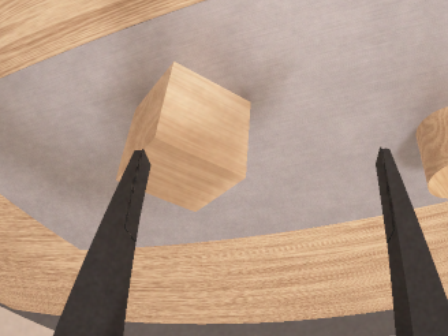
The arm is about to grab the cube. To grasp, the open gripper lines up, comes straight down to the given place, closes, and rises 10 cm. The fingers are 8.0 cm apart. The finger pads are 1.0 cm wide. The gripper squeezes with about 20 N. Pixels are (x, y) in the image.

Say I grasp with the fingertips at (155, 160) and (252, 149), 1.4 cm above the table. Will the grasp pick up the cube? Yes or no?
No
